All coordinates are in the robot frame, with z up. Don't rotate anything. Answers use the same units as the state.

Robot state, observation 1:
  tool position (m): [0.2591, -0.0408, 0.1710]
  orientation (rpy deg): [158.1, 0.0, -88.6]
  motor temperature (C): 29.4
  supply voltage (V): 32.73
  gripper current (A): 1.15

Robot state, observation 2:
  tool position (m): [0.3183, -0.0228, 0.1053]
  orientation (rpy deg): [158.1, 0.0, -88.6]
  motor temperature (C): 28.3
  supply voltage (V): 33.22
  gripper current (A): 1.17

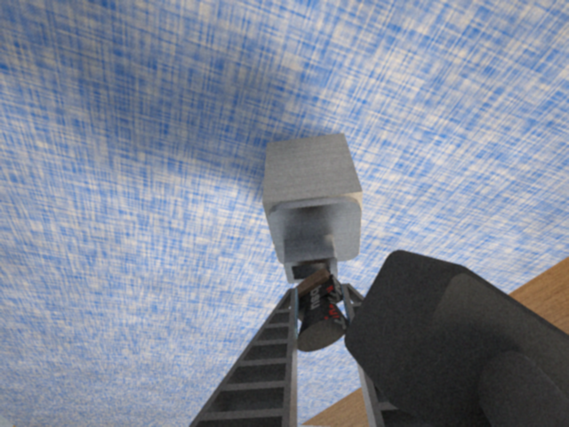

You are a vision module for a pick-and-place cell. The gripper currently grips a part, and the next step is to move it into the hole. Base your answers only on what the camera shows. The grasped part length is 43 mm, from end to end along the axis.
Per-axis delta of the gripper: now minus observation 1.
[0.0592, 0.0180, -0.0657]
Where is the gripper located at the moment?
[0.3183, -0.0228, 0.1053]
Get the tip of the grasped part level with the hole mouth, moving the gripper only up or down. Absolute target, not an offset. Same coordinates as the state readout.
[0.3183, -0.0228, 0.1026]
